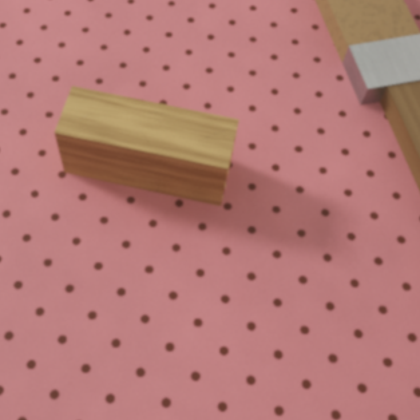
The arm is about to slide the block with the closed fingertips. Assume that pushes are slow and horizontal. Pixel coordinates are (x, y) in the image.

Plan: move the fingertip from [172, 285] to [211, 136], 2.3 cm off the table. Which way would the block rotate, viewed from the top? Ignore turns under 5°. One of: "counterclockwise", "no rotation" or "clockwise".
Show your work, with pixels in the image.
In the image, it goes mostly up.
The center of mass is at [147, 147]. Projected to the push's height, it's at [147, 138].
The push's line passes right of the center of mass.
Pushing up, right of the center of mass, turns it counterclockwise.
Answer: counterclockwise
